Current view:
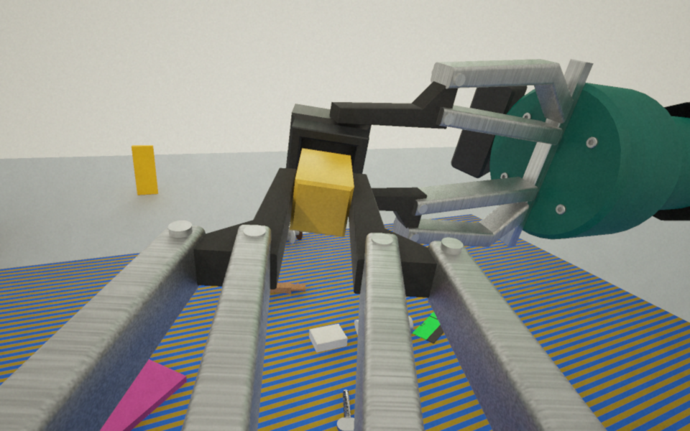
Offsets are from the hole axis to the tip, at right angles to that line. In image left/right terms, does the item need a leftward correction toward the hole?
No

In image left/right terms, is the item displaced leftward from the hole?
Yes

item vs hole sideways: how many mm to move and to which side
0.7 mm, right

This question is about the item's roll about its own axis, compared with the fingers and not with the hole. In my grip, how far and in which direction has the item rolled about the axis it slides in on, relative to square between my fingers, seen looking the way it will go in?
4° clockwise

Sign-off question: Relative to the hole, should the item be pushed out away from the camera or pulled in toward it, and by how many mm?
Out away from the camera, 1.6 mm

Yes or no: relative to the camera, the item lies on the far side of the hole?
No

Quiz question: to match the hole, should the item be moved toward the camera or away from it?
Away from it
